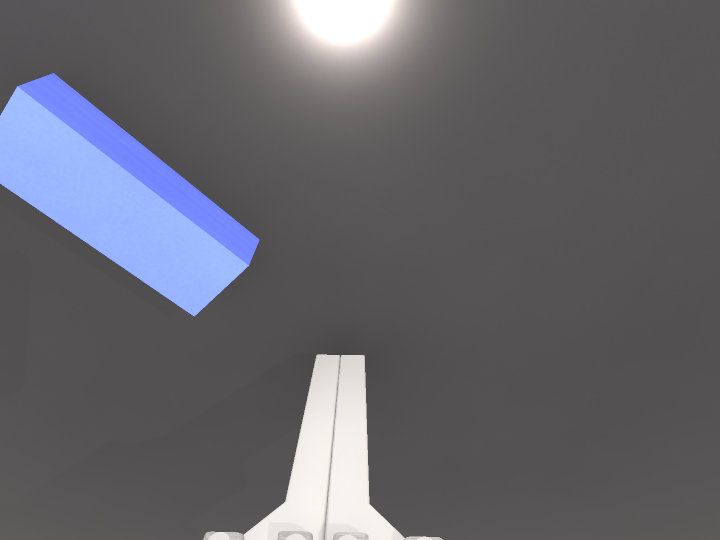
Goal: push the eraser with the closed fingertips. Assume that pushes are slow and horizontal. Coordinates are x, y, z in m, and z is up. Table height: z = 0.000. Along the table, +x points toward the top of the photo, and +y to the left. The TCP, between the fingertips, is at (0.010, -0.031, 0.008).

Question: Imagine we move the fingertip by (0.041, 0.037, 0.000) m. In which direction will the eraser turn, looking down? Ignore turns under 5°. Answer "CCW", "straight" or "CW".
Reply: straight

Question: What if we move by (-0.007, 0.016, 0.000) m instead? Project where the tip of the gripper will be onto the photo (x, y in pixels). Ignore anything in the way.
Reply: (290, 395)
